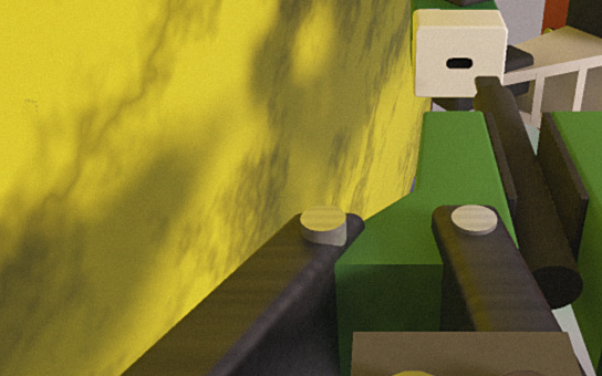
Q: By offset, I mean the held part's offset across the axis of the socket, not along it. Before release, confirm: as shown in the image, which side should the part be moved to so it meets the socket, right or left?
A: Left
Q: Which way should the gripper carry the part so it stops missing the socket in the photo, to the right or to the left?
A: It should carry it to the left.
